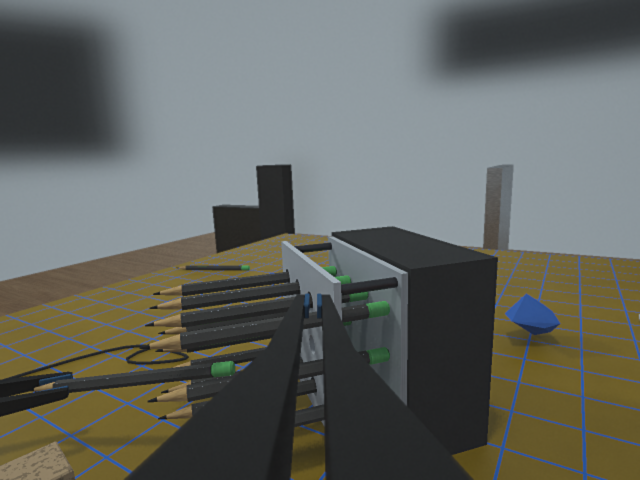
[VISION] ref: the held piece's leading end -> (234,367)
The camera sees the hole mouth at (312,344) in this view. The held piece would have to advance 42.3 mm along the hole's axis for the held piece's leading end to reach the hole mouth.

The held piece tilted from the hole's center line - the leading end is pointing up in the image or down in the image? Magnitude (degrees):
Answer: Down, 4°

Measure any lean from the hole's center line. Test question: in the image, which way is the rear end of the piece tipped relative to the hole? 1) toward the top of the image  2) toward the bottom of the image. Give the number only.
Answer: 1

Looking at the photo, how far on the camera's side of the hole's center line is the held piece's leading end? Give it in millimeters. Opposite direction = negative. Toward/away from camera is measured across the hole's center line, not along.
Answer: -3.1

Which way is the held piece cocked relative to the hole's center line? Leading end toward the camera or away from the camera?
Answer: Toward

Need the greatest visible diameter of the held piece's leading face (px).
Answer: 10 px

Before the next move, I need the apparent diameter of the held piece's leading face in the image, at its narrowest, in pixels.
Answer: 3 px

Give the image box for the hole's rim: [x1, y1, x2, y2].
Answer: [309, 334, 315, 354]

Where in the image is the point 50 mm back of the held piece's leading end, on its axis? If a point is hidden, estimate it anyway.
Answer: (141,378)

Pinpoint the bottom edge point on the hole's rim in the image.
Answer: (313,354)

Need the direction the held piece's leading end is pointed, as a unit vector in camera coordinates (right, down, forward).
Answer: [0.99, -0.13, -0.08]

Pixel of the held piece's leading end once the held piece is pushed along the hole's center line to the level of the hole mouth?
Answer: (312,353)
